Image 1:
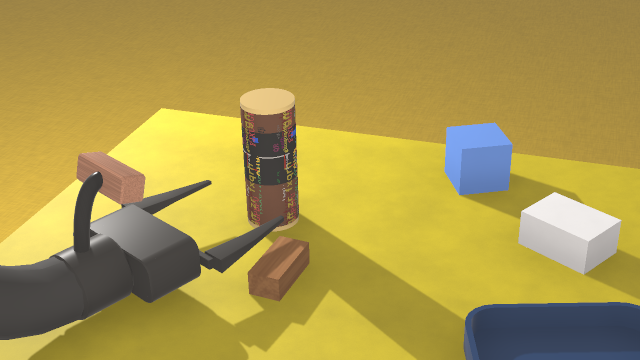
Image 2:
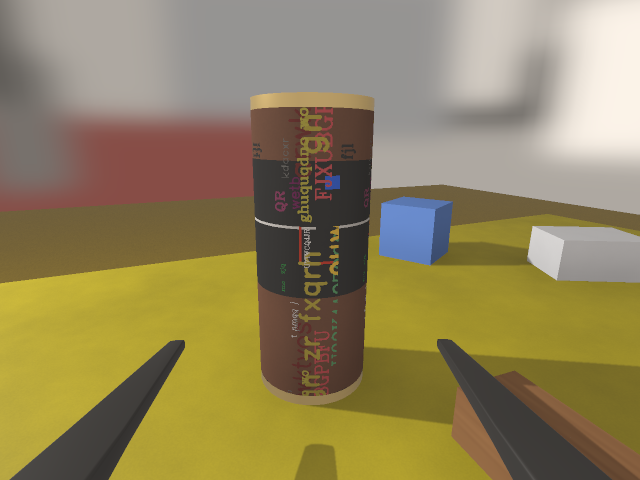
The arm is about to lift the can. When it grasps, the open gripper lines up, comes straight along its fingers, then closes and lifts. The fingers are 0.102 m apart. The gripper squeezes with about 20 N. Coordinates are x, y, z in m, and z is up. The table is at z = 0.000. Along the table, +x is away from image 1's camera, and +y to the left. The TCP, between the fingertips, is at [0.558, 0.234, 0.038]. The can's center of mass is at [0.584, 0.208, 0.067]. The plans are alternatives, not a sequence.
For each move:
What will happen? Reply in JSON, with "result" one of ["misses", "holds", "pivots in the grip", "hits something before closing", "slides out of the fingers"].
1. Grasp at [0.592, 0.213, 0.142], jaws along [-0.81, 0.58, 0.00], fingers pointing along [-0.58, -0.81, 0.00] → {"result": "misses"}
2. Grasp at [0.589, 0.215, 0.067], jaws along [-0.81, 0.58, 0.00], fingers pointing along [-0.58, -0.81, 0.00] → {"result": "holds"}
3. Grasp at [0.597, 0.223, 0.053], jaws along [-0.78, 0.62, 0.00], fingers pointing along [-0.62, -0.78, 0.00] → {"result": "slides out of the fingers"}
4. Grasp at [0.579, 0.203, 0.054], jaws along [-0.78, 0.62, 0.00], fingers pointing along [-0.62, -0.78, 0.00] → {"result": "holds"}
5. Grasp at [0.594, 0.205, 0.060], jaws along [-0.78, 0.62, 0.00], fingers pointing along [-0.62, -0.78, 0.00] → {"result": "holds"}
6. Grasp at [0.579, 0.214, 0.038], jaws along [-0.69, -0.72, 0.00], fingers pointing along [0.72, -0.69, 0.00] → {"result": "holds"}
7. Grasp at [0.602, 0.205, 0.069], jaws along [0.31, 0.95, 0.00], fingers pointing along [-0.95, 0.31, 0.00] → {"result": "slides out of the fingers"}
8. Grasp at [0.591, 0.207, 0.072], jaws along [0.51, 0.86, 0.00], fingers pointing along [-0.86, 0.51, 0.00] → {"result": "holds"}
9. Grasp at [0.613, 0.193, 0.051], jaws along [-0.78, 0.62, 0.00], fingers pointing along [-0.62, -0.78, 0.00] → {"result": "hits something before closing"}
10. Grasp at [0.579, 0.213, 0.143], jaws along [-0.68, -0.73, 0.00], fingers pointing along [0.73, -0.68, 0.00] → {"result": "misses"}
